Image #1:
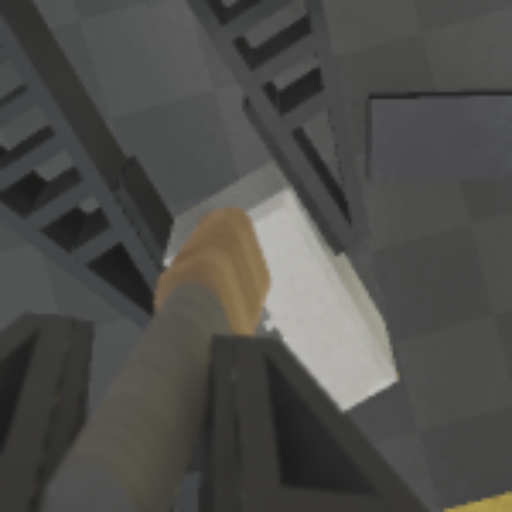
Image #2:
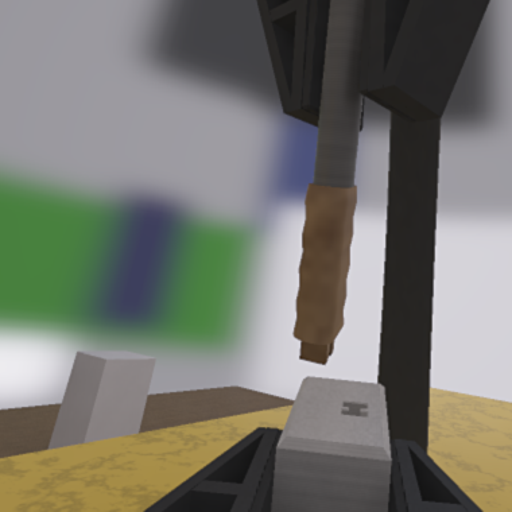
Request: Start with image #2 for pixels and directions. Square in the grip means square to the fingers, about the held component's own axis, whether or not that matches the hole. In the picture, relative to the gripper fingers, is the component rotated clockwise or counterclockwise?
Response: It's rotated counterclockwise.
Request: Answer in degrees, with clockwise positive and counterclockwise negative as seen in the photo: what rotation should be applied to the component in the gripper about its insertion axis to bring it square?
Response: +25°
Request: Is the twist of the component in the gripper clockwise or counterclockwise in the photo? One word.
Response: counterclockwise
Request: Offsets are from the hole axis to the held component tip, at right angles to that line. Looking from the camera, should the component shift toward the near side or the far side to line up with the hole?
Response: Far side
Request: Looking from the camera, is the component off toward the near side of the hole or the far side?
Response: Near side
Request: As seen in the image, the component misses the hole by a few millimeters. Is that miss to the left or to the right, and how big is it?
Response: To the left, 7.5 mm
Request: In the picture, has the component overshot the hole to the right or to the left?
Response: It has overshot to the left.
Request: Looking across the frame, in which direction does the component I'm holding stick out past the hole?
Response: To the left.
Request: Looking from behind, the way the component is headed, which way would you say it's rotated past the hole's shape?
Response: Clockwise.
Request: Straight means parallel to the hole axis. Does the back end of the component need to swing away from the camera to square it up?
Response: Yes
